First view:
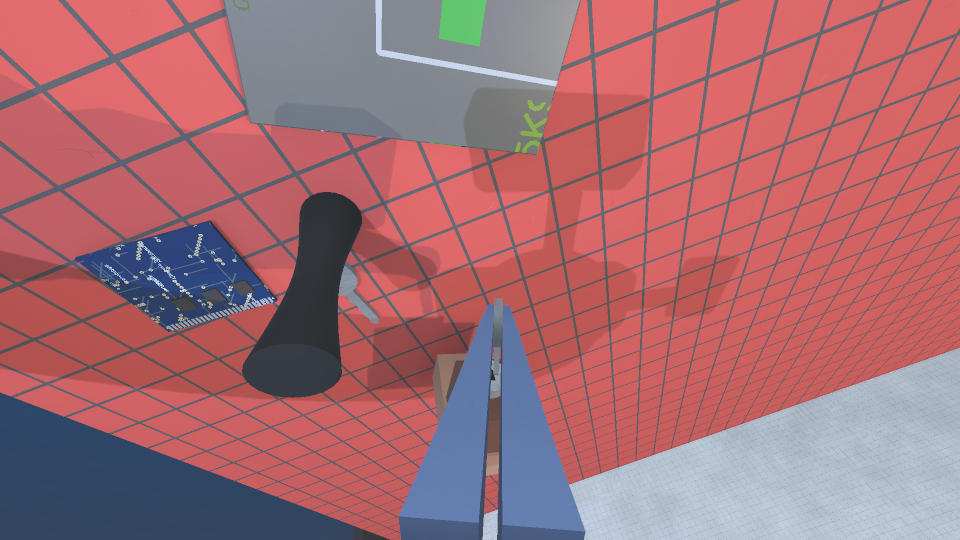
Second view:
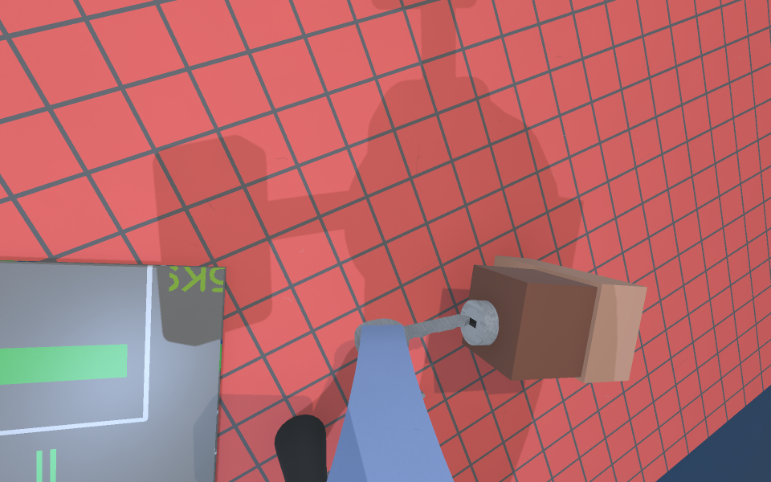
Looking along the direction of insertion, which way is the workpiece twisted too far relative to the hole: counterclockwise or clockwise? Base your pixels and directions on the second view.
clockwise

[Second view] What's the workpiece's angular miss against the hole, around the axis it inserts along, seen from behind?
16 degrees clockwise

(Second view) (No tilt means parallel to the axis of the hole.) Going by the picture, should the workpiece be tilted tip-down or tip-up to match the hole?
tip-down

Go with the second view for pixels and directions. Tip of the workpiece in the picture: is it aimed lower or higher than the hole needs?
higher

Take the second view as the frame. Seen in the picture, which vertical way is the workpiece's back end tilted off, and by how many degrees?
Down, 12°

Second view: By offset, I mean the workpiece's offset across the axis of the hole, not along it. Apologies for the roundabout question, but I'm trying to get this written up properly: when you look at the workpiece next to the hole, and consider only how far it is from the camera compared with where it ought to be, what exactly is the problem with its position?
It's too close to the camera

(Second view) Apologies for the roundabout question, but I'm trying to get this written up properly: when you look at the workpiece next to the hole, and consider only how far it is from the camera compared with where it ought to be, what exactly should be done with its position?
Move it farther from the camera

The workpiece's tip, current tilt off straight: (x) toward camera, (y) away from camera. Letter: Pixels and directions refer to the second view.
x

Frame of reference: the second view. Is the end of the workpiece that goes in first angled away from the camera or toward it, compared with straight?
toward

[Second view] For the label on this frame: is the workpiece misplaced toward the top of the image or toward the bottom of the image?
Top

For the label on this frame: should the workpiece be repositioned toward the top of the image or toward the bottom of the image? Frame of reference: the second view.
Bottom

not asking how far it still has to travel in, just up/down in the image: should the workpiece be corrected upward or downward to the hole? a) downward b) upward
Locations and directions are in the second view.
a
